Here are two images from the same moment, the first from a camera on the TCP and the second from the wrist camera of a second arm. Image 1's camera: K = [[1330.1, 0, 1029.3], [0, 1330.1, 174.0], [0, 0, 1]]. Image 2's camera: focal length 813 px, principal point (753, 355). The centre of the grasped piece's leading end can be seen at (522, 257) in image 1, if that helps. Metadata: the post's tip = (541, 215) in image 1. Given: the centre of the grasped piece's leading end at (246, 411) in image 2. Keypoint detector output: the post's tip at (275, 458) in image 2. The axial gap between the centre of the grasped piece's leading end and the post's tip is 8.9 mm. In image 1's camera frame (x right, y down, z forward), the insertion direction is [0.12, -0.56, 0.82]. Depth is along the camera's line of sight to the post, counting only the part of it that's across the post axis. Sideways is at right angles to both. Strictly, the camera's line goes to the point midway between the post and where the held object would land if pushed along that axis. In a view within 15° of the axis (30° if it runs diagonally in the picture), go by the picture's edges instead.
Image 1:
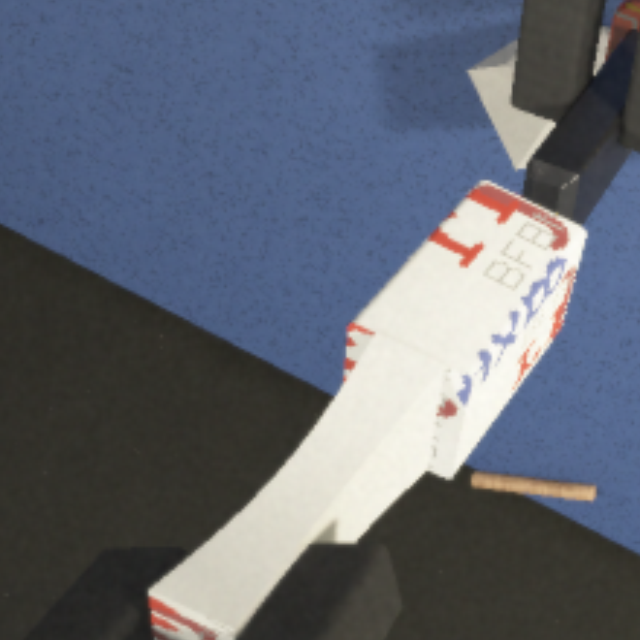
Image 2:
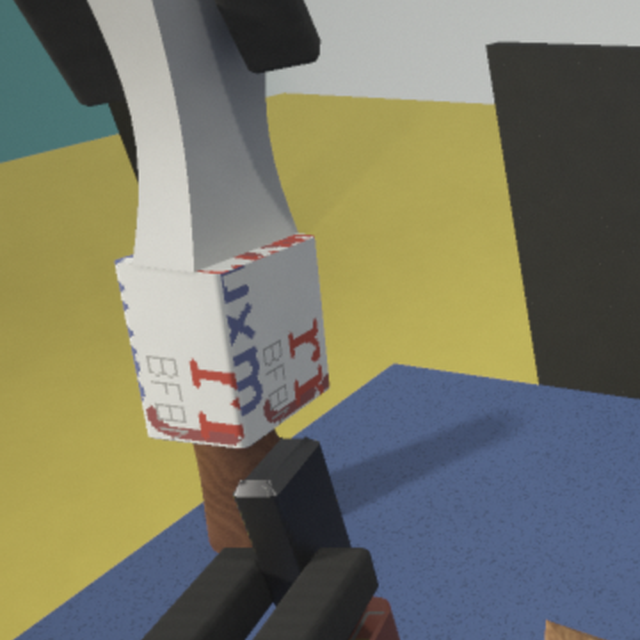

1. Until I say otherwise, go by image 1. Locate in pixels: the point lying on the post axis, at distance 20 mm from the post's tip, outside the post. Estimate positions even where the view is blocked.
(470, 314)
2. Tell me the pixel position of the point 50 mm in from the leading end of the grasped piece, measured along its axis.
(243, 600)
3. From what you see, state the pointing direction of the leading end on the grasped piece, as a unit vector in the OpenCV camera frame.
[0.25, -0.61, 0.75]
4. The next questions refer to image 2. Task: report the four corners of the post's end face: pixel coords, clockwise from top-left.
(280, 435), (309, 435), (269, 482), (238, 482)
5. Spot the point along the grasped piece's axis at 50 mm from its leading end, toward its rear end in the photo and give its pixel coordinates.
(194, 50)
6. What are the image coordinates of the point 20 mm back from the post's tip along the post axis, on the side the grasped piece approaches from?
(235, 342)
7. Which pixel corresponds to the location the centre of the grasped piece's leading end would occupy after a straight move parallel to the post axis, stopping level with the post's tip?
(263, 460)
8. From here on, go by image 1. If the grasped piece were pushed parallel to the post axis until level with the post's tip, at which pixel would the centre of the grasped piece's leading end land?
(552, 214)
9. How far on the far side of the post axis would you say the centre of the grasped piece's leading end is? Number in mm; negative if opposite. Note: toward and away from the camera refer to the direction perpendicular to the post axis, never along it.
-1.1
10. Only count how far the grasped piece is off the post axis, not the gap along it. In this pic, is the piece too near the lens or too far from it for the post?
Too near
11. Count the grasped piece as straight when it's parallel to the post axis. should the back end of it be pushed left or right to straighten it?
right
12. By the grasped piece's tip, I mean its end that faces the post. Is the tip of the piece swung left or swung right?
It's swung right.
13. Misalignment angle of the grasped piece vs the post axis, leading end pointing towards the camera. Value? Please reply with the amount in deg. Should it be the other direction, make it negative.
+8
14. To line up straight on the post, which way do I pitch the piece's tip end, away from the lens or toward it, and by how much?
Away from the lens, 8°
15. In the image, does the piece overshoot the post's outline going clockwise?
Yes.
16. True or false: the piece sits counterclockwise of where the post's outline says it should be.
False.
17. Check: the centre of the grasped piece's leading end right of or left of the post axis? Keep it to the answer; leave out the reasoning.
right
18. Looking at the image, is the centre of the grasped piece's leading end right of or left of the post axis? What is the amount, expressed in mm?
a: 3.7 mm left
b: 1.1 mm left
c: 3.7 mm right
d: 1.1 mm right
d
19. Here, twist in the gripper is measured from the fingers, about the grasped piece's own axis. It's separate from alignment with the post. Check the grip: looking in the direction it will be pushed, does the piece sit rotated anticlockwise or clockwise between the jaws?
It sits rotated clockwise between the jaws.
